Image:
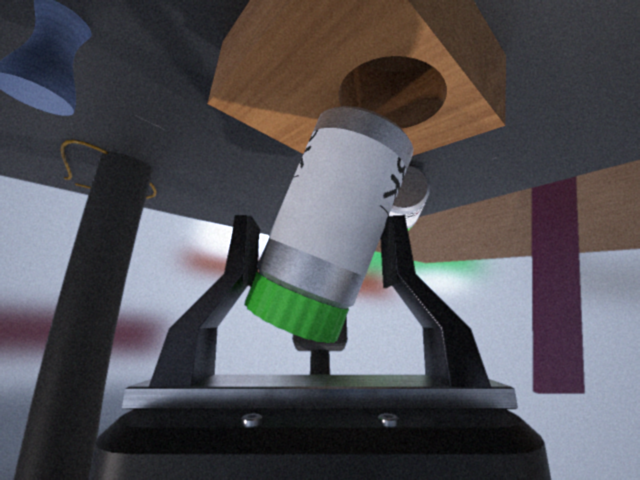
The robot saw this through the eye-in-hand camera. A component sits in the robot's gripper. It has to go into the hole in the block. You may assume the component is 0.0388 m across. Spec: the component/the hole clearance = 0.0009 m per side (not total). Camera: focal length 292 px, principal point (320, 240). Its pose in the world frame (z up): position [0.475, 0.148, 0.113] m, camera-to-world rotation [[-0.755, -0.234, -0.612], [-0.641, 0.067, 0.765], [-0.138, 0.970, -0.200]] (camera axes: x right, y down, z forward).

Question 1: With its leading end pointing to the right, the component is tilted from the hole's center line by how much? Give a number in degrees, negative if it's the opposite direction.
15

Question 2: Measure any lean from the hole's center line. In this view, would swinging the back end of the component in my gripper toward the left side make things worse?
Yes

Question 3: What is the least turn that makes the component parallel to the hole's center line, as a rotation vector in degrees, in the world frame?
[14, -6, 0]

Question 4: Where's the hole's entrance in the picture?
(390, 99)

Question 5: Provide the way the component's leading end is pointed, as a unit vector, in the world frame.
[-0.11, -0.25, -0.96]

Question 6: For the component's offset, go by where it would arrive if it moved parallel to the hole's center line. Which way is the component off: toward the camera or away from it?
Away from the camera, 2.3 mm.

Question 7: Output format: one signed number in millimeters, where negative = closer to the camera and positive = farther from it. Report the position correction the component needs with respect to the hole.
-2.3

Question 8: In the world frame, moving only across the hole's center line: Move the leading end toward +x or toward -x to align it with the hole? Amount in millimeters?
3.5 mm -x

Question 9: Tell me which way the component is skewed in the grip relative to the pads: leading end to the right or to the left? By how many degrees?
22 degrees right

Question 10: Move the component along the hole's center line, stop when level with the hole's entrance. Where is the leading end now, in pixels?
(370, 102)

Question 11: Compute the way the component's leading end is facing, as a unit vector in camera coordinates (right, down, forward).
[0.38, -0.92, 0.07]

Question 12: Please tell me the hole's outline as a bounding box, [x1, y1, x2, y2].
[338, 56, 446, 129]

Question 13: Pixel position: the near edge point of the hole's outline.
(397, 56)

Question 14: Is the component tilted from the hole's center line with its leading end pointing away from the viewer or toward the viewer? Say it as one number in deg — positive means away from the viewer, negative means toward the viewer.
-5

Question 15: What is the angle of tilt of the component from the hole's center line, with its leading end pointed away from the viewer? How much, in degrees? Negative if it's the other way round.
-5

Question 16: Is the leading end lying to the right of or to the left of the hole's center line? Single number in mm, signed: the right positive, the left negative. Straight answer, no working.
-7.7

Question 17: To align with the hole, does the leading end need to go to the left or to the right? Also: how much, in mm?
7.7 mm right

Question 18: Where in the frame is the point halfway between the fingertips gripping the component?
(319, 222)

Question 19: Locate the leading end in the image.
(366, 134)
